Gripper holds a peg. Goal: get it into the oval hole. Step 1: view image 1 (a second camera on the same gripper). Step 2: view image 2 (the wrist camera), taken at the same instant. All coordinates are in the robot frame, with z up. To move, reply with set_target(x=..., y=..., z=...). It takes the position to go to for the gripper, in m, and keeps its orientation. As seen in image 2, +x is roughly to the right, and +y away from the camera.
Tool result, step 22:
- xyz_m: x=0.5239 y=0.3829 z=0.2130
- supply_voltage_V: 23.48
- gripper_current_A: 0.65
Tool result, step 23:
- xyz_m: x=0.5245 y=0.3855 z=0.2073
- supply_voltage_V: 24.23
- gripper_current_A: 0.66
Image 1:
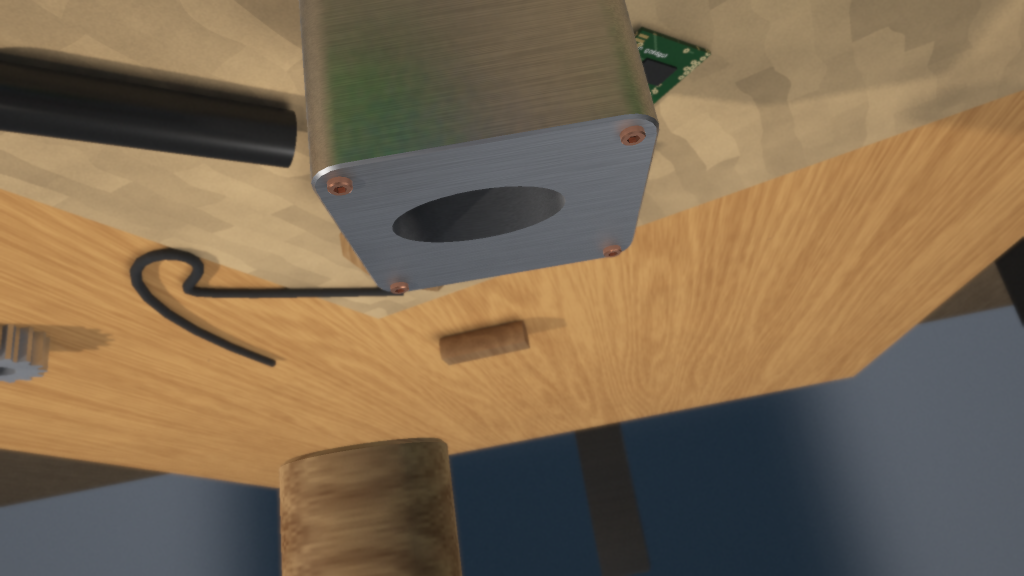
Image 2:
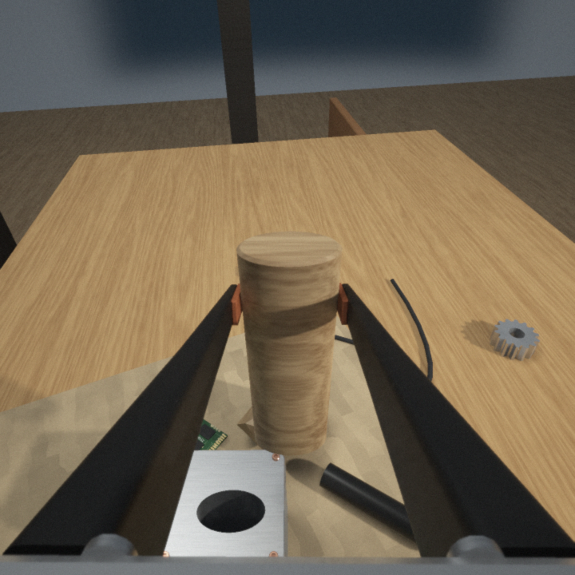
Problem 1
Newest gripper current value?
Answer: 0.66 A

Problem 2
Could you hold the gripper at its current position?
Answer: set_target(x=0.5245, y=0.3855, z=0.2073)

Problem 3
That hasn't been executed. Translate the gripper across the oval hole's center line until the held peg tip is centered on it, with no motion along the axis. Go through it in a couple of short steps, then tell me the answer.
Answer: Now at x=0.5245 y=0.3855 z=0.2073
Move by x=-0.0334 y=-0.0176 z=0.0000
x: 0.5245 - 0.0334 = 0.4911
y: 0.3855 - 0.0176 = 0.3679
z: 0.2073 + 0.0000 = 0.2073
Answer: set_target(x=0.4911, y=0.3679, z=0.2073)
